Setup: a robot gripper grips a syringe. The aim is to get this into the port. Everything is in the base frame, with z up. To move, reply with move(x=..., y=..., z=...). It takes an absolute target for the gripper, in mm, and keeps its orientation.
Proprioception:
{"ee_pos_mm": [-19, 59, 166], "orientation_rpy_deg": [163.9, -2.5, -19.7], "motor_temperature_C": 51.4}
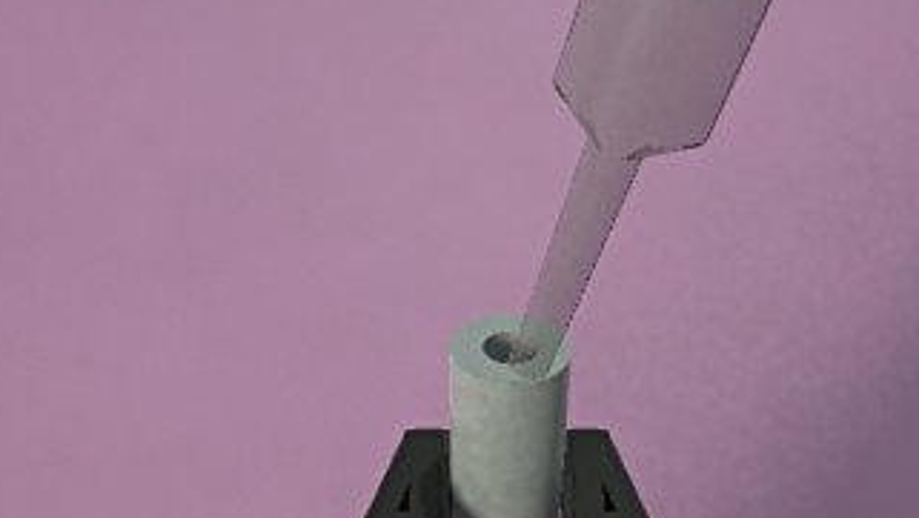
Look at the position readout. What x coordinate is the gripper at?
-19 mm
